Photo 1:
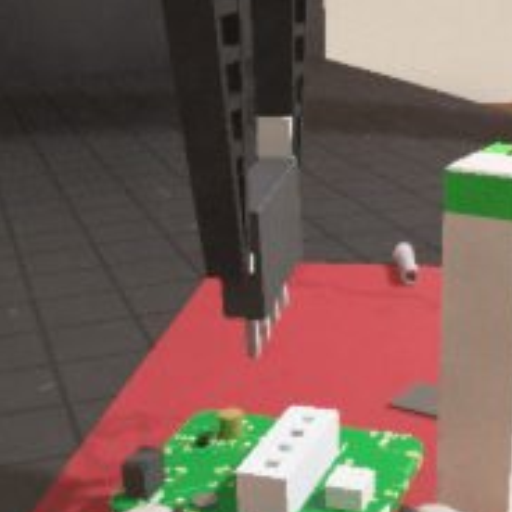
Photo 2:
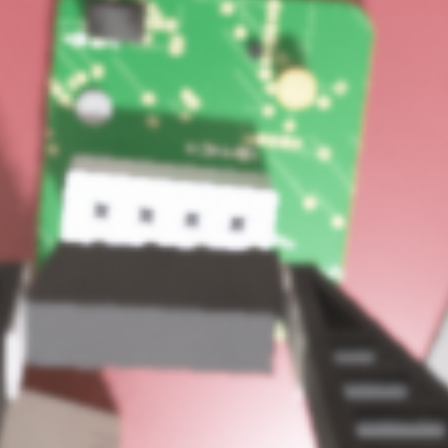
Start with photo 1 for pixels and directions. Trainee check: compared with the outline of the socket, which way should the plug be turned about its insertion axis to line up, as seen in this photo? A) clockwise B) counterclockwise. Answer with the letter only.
A

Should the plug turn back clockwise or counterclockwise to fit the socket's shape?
clockwise

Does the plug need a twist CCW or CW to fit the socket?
It needs a 6° twist CW.

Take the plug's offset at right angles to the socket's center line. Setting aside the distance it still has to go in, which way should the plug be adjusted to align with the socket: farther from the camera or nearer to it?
Nearer

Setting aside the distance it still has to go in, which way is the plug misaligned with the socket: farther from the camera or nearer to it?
Farther

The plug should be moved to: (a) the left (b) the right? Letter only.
b

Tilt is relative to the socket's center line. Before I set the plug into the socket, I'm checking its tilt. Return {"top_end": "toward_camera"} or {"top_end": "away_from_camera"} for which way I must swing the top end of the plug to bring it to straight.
{"top_end": "away_from_camera"}

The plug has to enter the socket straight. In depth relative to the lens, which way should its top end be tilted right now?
Away from the lens
